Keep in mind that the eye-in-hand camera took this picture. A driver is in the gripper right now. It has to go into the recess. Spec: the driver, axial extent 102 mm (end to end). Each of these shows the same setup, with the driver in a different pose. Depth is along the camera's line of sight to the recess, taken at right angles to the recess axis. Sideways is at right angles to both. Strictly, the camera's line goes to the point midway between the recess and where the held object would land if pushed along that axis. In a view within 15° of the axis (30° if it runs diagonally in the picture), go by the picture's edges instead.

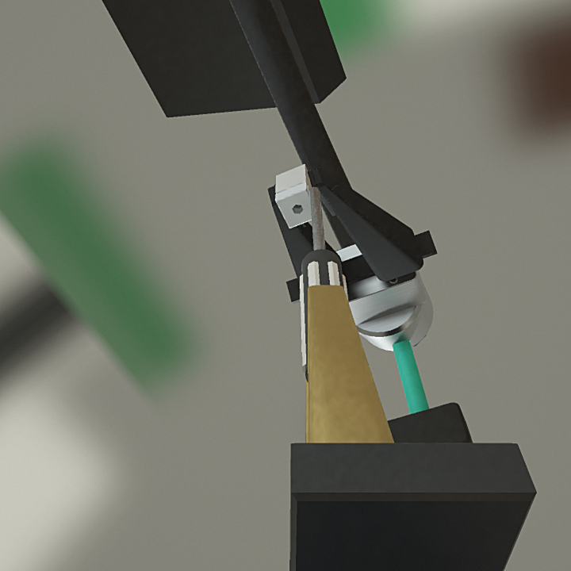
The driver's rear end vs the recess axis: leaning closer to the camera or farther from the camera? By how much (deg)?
0°
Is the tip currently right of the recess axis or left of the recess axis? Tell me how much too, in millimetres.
7 mm right
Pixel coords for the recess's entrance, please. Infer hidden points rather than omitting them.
(297,209)

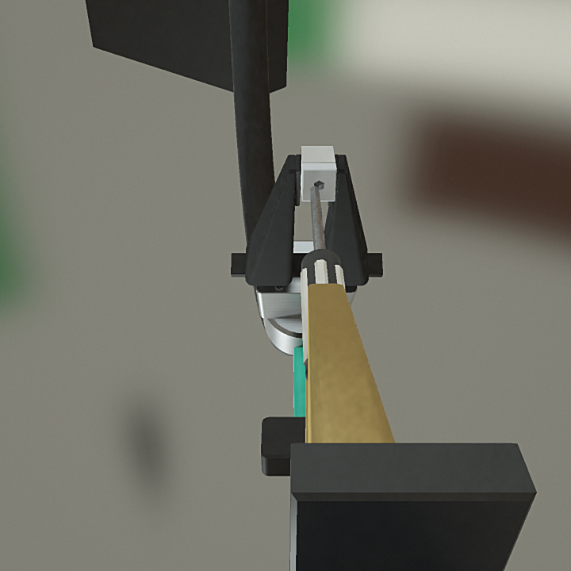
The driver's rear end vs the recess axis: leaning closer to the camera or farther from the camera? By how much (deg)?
0°
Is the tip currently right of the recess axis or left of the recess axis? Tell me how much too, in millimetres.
2 mm left
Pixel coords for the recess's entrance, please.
(319,185)

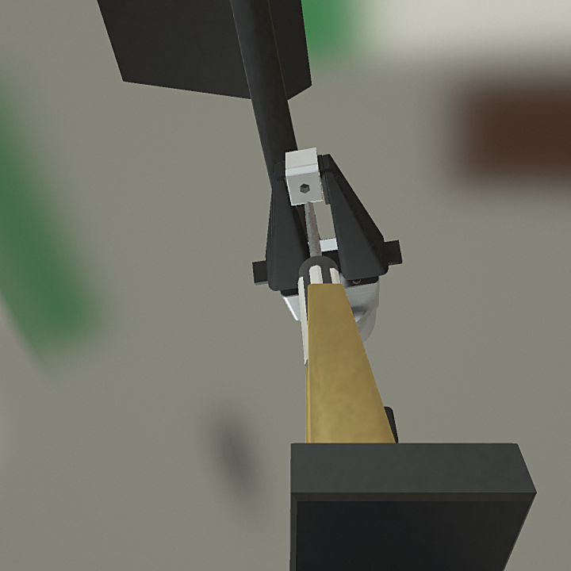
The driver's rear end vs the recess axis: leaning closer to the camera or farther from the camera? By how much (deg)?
4° closer
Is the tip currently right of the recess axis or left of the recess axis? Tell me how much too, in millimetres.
1 mm right
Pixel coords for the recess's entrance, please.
(304,188)

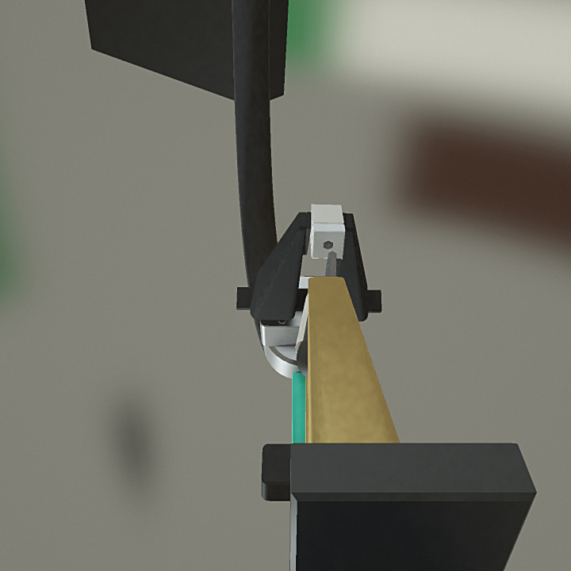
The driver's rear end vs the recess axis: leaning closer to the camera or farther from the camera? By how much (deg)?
19° closer
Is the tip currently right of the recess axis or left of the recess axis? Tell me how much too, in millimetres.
1 mm right
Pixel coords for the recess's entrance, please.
(328,245)

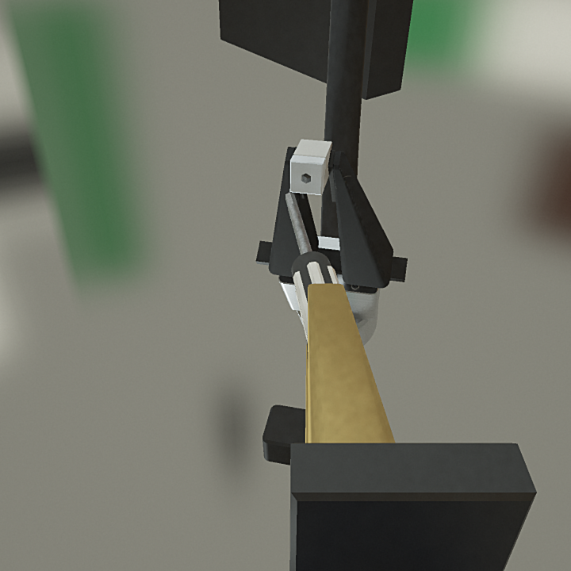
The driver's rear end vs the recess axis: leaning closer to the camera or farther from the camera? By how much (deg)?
9° closer
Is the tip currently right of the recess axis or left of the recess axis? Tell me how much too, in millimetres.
3 mm left
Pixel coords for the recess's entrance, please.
(306,178)

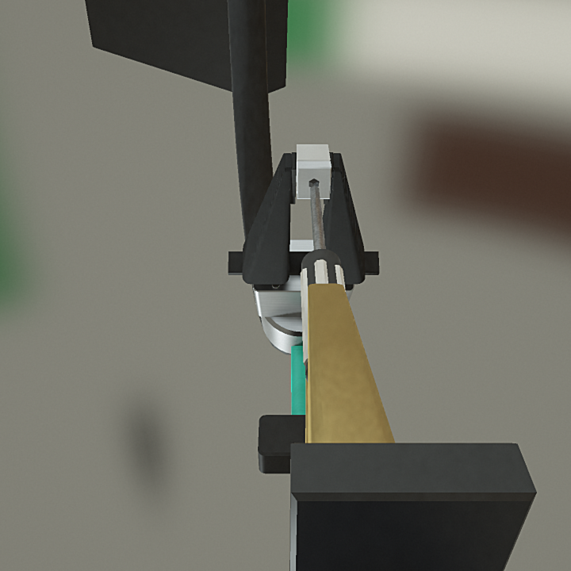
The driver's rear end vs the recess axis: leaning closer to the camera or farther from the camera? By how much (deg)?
0°
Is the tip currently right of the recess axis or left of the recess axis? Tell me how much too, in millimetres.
0 mm
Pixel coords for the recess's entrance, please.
(313,183)

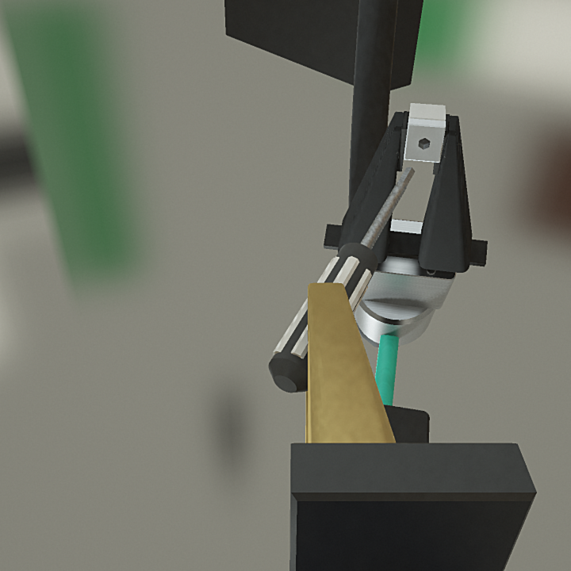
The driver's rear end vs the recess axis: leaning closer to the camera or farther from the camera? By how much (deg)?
8° farther
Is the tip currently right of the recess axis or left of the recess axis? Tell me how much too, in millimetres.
4 mm left
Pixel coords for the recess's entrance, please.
(424,143)
